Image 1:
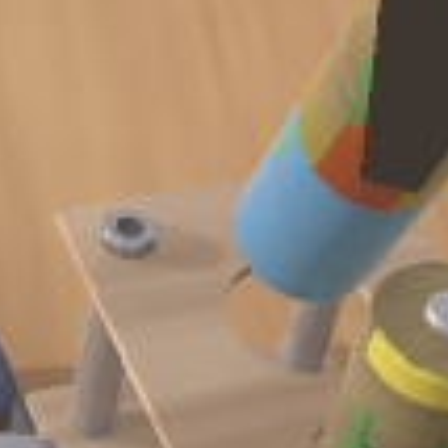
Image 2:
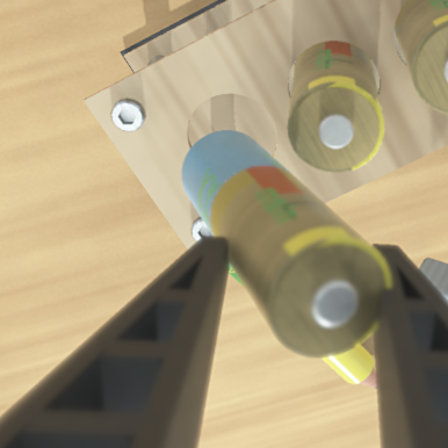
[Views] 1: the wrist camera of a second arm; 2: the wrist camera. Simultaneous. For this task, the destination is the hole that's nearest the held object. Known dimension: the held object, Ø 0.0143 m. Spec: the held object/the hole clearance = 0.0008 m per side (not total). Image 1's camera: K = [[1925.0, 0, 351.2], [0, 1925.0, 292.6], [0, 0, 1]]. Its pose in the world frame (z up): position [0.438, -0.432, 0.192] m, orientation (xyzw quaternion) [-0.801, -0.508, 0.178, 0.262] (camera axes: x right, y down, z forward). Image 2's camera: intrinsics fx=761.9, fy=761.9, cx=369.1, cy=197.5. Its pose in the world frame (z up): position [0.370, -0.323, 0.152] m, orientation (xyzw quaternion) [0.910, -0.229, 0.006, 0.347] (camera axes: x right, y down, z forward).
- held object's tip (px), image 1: (306, 233)
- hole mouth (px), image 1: (304, 313)
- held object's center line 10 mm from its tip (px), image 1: (337, 189)
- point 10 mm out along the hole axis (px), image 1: (326, 243)
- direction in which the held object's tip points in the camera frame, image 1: [-0.30, 0.36, 0.88]
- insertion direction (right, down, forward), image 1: [-0.22, 0.67, 0.71]
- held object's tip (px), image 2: (225, 171)
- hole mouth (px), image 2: (232, 136)
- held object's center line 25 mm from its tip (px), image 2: (267, 222)
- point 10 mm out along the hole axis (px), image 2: (226, 158)
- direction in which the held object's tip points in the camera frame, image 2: [-0.39, -0.30, 0.87]
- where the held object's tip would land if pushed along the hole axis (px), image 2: (232, 147)
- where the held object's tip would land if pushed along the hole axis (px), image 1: (284, 308)
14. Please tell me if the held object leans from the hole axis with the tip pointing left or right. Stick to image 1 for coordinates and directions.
left
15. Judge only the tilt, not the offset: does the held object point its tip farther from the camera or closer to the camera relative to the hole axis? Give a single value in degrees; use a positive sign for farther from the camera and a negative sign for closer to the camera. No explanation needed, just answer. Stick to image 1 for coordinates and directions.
19
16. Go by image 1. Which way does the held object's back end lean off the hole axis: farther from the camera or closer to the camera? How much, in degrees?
19 degrees closer
